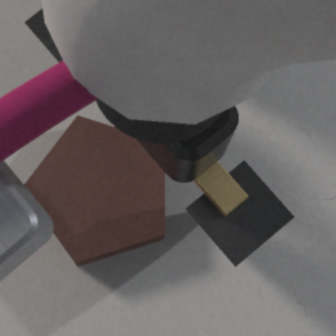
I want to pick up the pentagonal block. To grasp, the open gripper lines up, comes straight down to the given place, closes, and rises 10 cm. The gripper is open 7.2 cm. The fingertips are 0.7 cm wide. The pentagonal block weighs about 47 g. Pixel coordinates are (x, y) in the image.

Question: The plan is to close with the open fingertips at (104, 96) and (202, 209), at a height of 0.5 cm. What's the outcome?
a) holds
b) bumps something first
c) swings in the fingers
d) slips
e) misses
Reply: d
